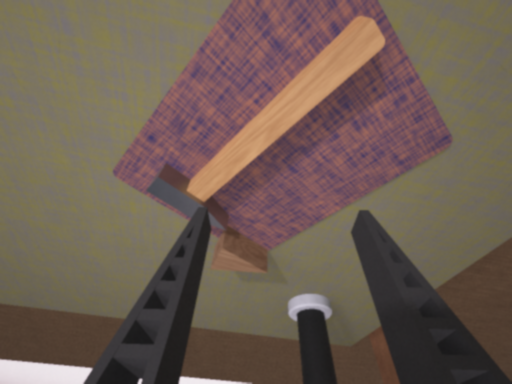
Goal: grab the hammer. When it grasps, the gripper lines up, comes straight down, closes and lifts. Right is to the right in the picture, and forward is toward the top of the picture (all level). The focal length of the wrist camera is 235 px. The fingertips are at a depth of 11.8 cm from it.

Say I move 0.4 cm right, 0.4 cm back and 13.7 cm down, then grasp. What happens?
It swings in the fingers, since they grip too far from its center of mass.
